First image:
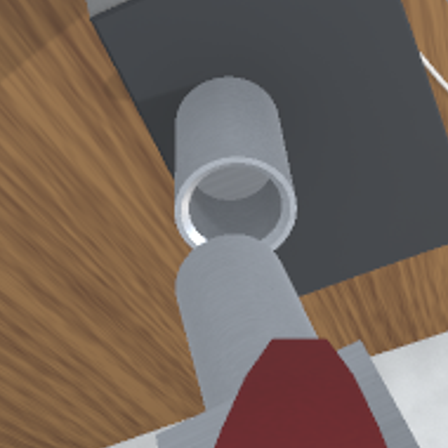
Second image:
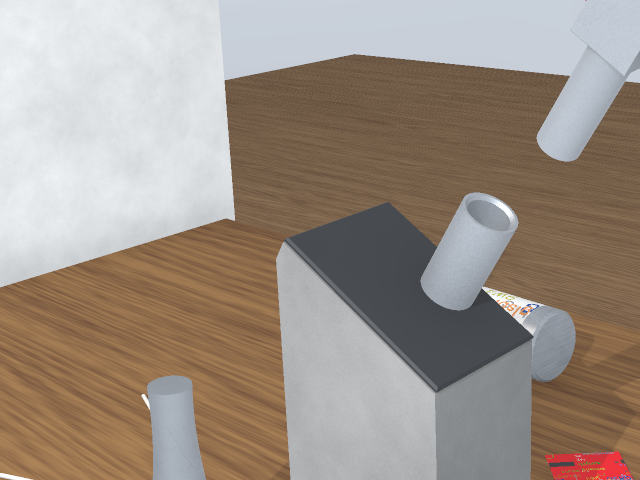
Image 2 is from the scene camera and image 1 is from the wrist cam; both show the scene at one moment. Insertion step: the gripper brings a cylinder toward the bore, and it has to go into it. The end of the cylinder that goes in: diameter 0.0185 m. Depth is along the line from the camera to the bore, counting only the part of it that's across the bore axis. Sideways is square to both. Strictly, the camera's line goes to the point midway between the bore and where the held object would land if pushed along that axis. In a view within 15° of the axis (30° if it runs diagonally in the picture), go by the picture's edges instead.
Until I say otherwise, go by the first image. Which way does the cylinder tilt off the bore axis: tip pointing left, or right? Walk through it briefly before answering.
Tip at [230, 284]
20 mm back along its center line: [251, 341]
If it were straight, that would be at [236, 356]
The difference has a component of 16.6 px right
At about 6.63 px/mm, that's 16.6 / 6.63 = 2.5 mm
Its tail end leans asin(2.5 / 20) = 7° that way, so its tip points left
Answer: Left
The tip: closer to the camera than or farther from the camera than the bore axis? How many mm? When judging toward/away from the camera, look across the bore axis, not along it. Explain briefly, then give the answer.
The first image: tip at [230, 284], bore at [235, 211]
The second image: tip at [558, 144], bore at [490, 212]
Let g be the gap along the axis, d the offset away from the first image's camera, and s the offset to the right in the first image
s ≈ -2.2 mm
In the first image it looks 12.2 mm out along the axis: 0.48 g + 0.88 d + 0.01 s = 12.2
In the second image it looks 36.4 mm out along the axis: 0.85 g + 0.35 d - 0.4 s = 36.4
Solving: g = 46.5 mm, d = -11.5 mm
Answer: Closer, 11.5 mm
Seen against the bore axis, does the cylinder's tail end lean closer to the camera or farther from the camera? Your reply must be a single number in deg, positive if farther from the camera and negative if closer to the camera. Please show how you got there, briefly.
Tip at [230, 284]
20 mm back along its center line: [251, 341]
If it were straight, that would be at [236, 356]
The difference has a component of 11.9 px closer to the camera
At about 5.31 px/mm, that's 11.9 / 5.31 = 2.2 mm
Its tail end leans asin(2.2 / 20) = 6° that way, so its tip points farther from the camera
Answer: -6
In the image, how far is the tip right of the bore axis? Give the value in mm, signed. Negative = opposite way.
-2.2
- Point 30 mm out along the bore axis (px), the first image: [243, 287]
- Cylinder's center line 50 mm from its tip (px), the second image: [615, 48]
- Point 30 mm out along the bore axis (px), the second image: [521, 158]
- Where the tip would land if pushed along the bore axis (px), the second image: [508, 230]
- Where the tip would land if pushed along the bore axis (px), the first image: [220, 163]
